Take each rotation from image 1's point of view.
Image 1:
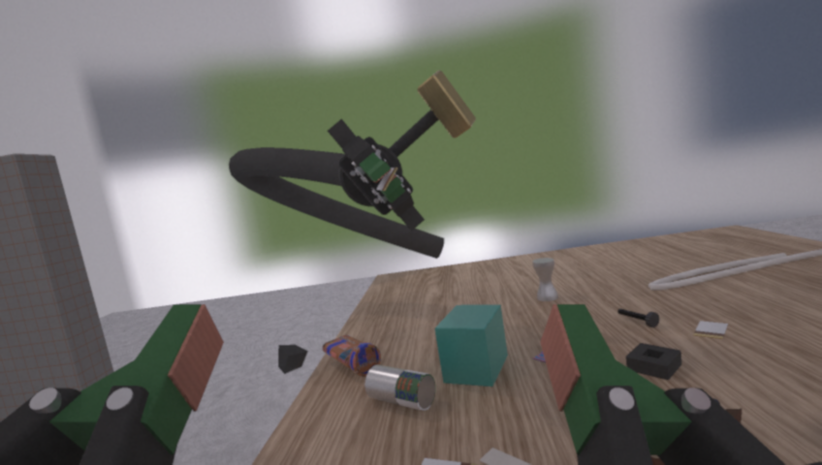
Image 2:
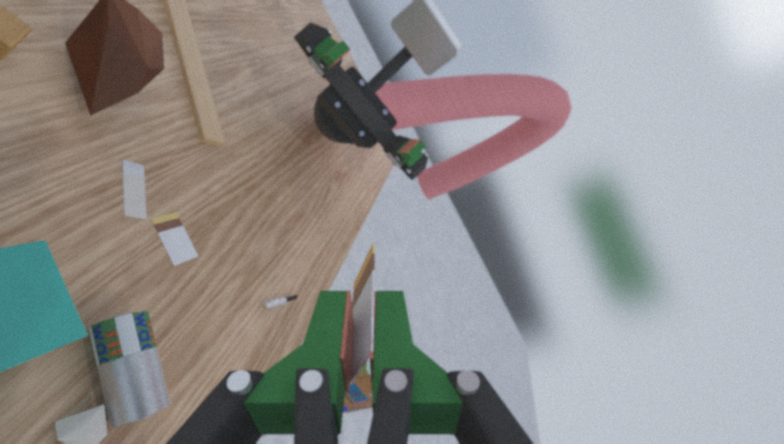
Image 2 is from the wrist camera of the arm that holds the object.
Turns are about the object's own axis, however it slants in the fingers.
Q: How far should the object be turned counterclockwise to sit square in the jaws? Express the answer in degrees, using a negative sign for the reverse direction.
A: -20
